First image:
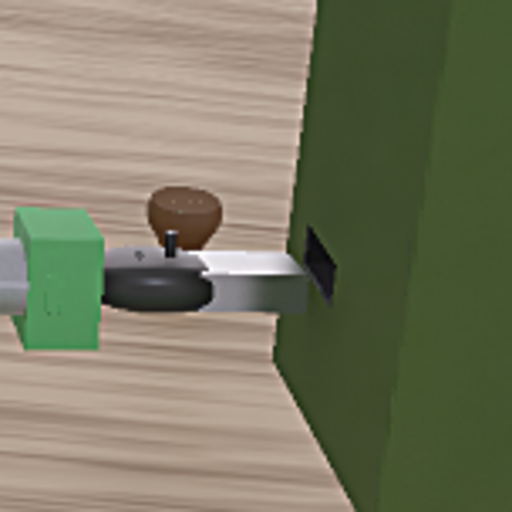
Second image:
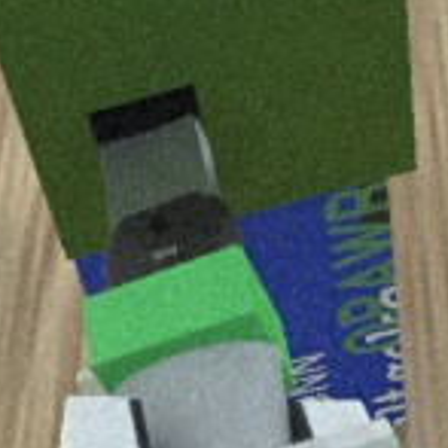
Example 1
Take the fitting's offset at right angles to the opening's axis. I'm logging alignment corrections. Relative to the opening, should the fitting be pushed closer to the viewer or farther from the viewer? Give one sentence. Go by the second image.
It should be pushed closer to the viewer.

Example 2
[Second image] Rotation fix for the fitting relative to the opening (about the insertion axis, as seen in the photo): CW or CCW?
CW

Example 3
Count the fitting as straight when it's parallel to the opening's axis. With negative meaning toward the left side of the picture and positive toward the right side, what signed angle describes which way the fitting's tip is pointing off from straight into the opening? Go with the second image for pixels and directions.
+3°

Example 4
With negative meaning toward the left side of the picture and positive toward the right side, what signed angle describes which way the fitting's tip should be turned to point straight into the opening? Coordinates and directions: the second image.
-3°
